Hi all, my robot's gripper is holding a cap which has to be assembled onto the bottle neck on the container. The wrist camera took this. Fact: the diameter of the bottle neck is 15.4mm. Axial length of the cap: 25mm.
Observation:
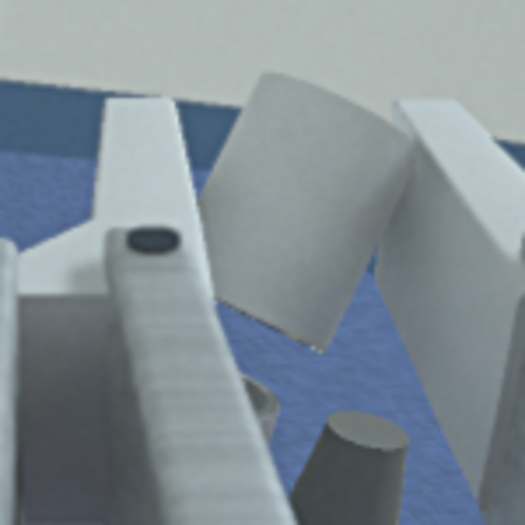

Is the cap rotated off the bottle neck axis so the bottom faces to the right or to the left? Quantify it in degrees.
13° left
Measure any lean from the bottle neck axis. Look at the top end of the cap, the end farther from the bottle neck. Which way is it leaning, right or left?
Right
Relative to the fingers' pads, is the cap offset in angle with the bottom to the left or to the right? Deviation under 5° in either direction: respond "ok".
left
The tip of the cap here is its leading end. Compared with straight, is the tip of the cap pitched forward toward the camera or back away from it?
The tip is pitched forward toward the camera.
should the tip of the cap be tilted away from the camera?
yes
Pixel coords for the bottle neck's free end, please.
(214, 389)
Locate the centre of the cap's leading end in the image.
(242, 313)
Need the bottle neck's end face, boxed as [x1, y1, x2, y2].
[148, 361, 280, 420]
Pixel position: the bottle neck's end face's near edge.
(207, 415)
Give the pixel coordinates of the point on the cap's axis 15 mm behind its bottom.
(302, 192)
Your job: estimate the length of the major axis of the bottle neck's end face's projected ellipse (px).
135
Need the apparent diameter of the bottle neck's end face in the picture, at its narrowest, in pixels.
51
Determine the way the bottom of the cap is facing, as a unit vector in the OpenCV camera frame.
[-0.45, 0.89, -0.05]
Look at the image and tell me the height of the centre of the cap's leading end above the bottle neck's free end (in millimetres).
10
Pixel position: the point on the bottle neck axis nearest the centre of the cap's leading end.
(233, 309)
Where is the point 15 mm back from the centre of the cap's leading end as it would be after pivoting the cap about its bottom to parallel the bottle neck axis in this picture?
(272, 184)
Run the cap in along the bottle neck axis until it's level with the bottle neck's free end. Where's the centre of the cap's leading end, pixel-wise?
(222, 394)
